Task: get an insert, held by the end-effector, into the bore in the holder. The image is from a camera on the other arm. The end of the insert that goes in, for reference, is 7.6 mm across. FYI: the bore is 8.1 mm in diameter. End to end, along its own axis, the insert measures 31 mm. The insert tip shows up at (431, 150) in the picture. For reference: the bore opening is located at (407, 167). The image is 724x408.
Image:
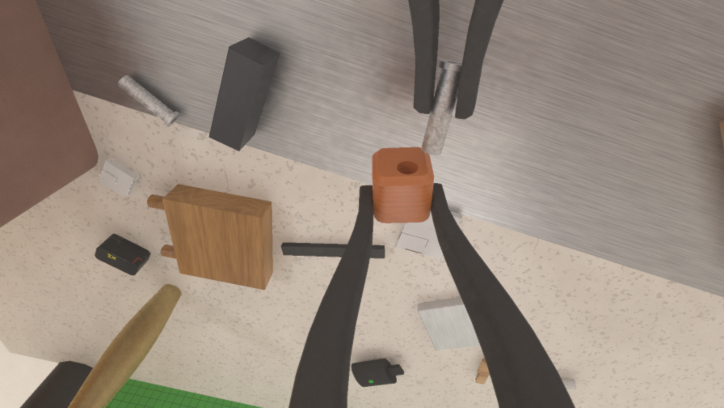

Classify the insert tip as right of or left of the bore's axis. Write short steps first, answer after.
Tip at (431, 150), bore at (407, 167)
Gap along the axis ≈ 3.9 mm
Pushed straight in, it lands at (430, 159)
Its miss has a component of 22.1 px right
Scale that way ≈ 2.7 px/mm
Offset = 22.1 / 2.7 = 8.2 mm
Answer: Right
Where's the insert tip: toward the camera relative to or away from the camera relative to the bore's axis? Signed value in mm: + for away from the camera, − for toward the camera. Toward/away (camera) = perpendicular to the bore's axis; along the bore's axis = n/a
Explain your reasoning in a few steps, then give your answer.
Tip at (431, 150), bore at (407, 167)
Gap along the axis ≈ 3.9 mm
Pushed straight in, it lands at (430, 159)
Its miss has a component of 9.2 px away from the camera
Scale that way ≈ 1.62 px/mm
Offset = 9.2 / 1.62 = 5.7 mm
Answer: 5.7
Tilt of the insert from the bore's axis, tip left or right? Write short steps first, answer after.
Tip at (431, 150)
30 mm back along its center line: (453, 66)
If it were straight, that would be at (439, 71)
The difference has a component of 15.5 px right
At about 3.18 px/mm, that's 15.5 / 3.18 = 4.9 mm
Its rear end leans asin(4.9 / 30) = 9° that way, so its tip points left
Answer: Left
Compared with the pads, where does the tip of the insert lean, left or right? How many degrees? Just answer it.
Left, 6 degrees
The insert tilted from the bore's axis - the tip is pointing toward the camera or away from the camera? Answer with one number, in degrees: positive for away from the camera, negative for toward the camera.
-16
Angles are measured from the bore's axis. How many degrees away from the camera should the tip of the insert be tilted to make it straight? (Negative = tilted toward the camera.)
16°
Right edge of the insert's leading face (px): (441, 153)
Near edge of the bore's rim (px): (406, 174)
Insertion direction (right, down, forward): [0.05, 0.72, 0.69]
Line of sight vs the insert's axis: 71 degrees
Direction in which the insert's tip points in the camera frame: [-0.15, 0.86, 0.49]
